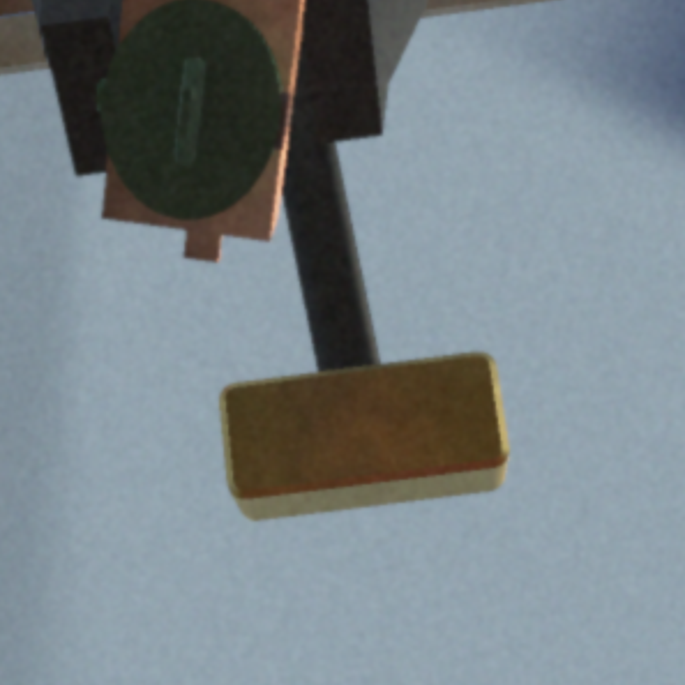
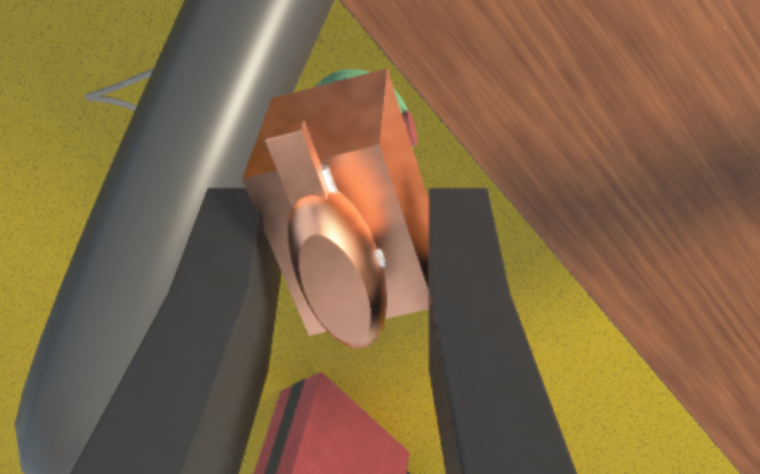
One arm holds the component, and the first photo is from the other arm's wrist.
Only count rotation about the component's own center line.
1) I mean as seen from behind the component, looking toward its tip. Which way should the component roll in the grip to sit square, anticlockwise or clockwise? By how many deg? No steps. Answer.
clockwise, 15°

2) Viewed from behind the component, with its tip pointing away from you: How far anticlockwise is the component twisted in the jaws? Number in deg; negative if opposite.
15

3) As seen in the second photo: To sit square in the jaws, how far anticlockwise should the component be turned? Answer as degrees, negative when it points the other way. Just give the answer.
-15

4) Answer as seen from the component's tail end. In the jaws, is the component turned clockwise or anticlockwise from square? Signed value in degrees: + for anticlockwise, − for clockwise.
15
